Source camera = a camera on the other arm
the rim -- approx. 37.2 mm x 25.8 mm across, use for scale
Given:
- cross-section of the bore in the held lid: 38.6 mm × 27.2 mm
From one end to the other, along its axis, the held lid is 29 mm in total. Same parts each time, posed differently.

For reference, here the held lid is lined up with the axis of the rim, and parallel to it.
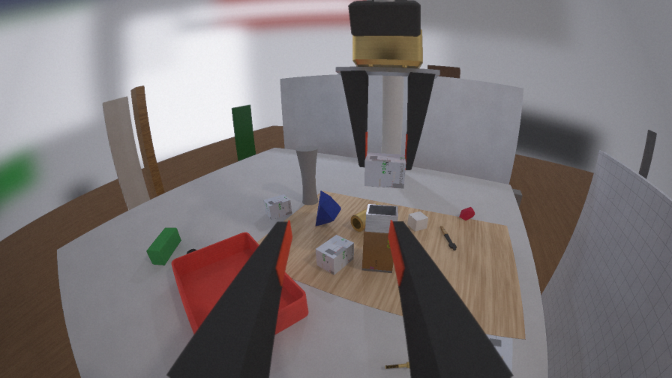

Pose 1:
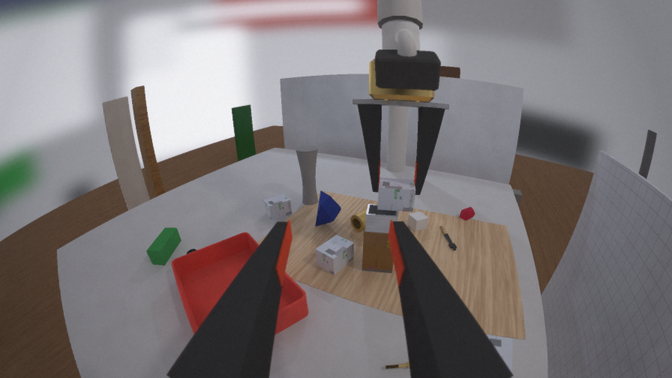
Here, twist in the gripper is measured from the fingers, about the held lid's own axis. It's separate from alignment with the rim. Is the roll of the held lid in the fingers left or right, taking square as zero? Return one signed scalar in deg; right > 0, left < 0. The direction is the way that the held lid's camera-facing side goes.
0
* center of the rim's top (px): (382, 210)
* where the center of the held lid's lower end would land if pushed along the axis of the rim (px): (395, 205)
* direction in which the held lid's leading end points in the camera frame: [0.02, 0.91, 0.41]

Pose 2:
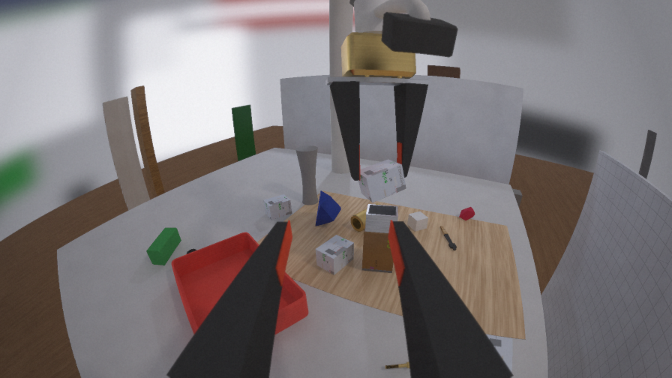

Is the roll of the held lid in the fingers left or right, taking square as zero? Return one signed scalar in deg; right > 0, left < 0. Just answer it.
9
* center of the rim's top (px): (382, 210)
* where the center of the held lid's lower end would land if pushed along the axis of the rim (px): (382, 211)
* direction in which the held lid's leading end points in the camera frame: [0.27, 0.89, 0.36]

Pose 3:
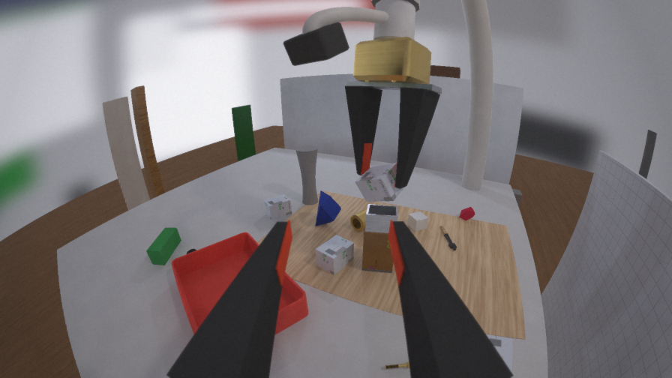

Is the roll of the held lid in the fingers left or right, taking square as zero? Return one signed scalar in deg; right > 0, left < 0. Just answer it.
4
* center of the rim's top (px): (382, 210)
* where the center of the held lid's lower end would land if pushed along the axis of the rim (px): (385, 209)
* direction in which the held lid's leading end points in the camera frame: [0.50, 0.81, 0.31]

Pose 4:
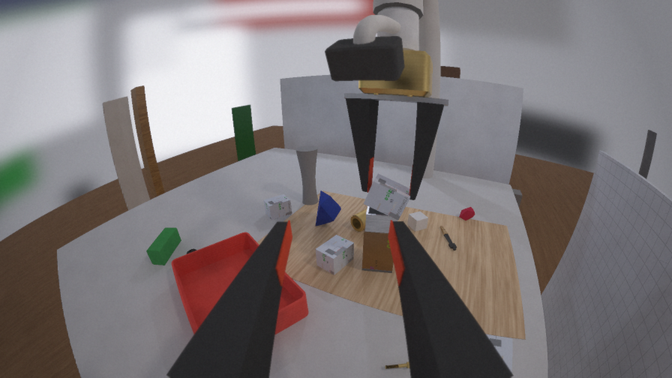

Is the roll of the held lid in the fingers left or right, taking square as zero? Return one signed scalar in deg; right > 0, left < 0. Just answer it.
7
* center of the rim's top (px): (382, 210)
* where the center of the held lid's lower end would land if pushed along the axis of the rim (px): (382, 213)
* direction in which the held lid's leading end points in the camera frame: [-0.32, 0.85, 0.42]

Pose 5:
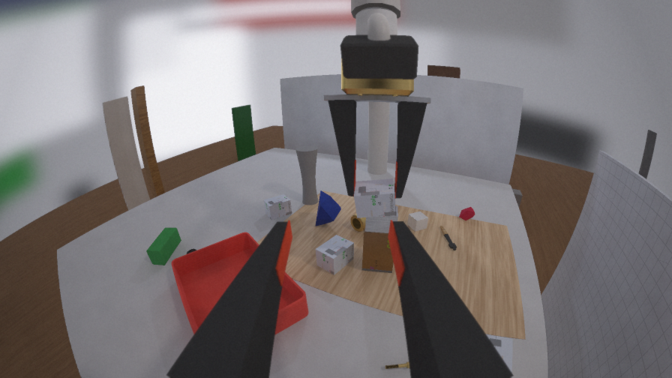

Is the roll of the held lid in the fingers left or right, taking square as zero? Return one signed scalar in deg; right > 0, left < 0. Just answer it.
0
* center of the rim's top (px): (382, 210)
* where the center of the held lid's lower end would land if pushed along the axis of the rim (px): (376, 213)
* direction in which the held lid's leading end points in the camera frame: [0.17, 0.85, 0.50]

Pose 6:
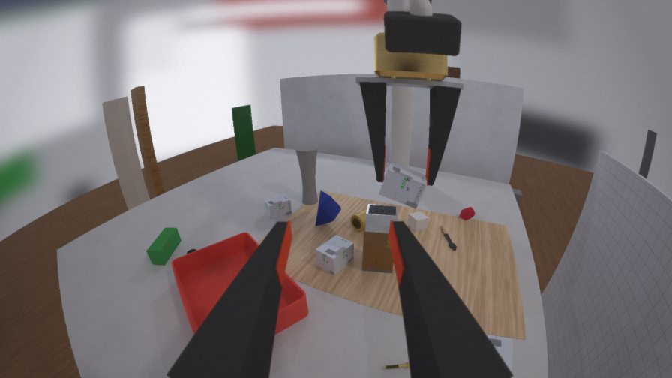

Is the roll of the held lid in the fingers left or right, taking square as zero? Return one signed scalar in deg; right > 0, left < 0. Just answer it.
-7
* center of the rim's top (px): (382, 210)
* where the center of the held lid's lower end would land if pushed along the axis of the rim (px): (396, 215)
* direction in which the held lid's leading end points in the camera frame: [-0.25, 0.86, 0.45]
